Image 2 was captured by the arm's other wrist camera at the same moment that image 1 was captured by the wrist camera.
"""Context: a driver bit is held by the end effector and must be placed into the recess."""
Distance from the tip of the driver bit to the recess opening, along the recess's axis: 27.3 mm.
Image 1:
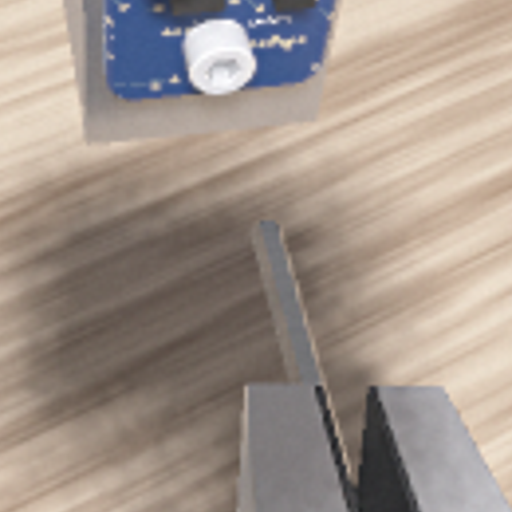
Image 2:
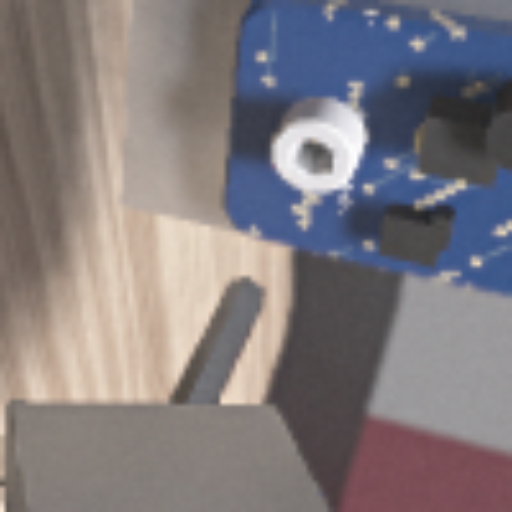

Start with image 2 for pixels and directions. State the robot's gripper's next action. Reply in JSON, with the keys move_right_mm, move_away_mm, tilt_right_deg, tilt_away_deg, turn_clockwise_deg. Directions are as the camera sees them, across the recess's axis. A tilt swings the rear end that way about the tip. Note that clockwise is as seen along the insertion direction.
{"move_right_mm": 0.0, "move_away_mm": 0.2, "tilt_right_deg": 0, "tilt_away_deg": 0, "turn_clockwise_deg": 0}
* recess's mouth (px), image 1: (223, 72)
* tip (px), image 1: (265, 228)
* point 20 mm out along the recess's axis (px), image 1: (254, 182)
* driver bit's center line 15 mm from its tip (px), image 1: (293, 331)
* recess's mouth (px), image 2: (311, 158)
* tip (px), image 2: (247, 291)
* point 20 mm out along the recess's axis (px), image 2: (265, 253)
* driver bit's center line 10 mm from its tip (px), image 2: (218, 350)
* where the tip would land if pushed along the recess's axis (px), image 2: (311, 156)
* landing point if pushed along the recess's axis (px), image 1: (221, 72)
